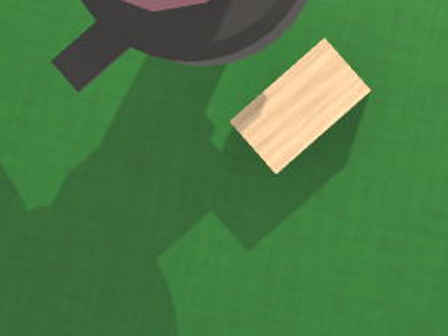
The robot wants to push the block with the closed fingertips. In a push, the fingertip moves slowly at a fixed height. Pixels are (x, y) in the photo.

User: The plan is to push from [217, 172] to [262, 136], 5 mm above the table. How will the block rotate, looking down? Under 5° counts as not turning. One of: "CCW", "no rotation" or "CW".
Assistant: no rotation
